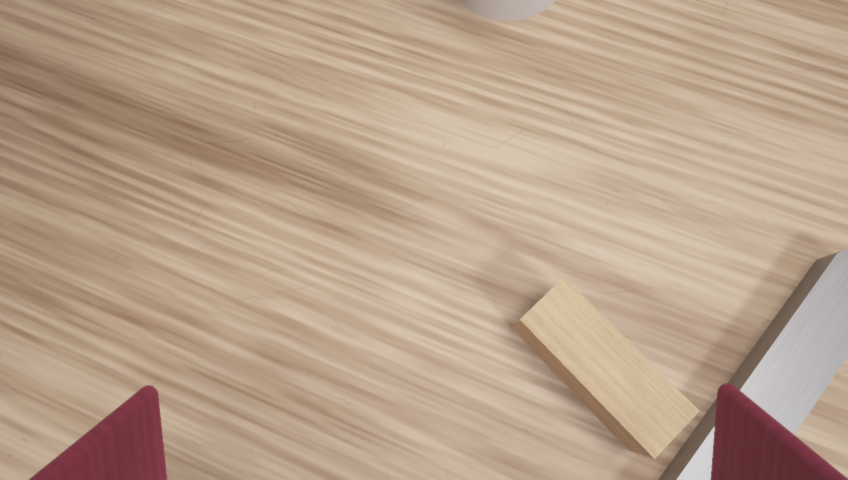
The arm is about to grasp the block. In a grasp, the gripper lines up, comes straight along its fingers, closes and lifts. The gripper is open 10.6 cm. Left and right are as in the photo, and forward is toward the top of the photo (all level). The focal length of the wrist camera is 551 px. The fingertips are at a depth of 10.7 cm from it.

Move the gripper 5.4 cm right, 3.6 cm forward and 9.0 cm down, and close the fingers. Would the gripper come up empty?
No.

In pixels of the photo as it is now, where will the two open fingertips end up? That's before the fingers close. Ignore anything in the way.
(440, 314) and (733, 312)

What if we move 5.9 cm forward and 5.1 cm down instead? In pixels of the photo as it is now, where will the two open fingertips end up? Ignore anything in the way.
(267, 224) and (607, 219)

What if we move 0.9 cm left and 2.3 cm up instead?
(38, 448) and (724, 448)

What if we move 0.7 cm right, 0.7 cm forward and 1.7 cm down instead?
(235, 398) and (703, 397)

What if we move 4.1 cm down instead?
(238, 424) and (639, 424)

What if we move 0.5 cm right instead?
(191, 436) and (739, 436)

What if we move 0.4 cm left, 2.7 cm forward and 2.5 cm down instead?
(209, 316) and (632, 313)

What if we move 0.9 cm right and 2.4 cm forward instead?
(224, 312) and (742, 308)

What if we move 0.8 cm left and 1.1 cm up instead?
(92, 441) and (695, 441)
